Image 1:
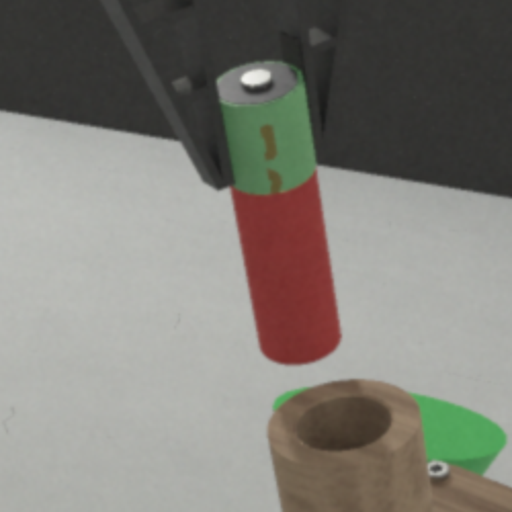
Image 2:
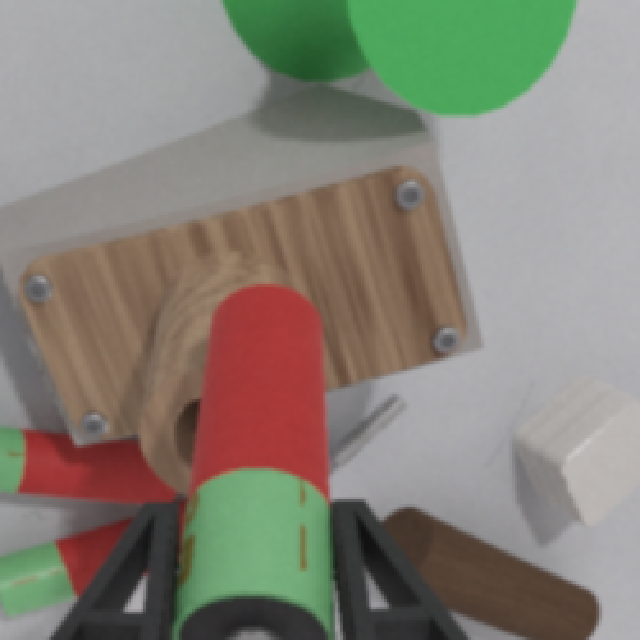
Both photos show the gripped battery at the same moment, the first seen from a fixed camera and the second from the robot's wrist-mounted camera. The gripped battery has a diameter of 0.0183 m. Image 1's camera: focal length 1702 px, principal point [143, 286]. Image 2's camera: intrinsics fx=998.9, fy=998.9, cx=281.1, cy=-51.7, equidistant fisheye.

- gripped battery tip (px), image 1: [300, 341]
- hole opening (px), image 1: [343, 421]
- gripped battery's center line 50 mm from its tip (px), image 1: [267, 147]
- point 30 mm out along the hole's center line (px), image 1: [322, 297]
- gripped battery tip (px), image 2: [266, 329]
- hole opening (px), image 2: [229, 438]
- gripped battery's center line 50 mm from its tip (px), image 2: [257, 549]
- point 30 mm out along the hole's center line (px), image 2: [227, 545]
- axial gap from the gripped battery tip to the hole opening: 0.0053 m
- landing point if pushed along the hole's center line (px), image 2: [265, 314]
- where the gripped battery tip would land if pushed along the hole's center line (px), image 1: [303, 361]

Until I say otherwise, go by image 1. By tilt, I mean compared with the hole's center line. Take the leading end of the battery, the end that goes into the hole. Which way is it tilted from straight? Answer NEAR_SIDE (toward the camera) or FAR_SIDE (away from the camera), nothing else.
FAR_SIDE

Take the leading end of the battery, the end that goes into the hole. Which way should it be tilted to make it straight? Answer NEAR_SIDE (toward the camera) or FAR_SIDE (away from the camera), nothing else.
NEAR_SIDE

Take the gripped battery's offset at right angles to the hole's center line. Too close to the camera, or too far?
Too far.

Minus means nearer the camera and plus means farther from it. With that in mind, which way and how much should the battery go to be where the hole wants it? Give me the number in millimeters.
-26.1 mm

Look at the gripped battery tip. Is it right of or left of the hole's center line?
left

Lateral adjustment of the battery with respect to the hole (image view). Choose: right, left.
Right

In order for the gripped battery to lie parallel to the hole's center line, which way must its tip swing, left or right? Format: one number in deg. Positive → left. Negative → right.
0
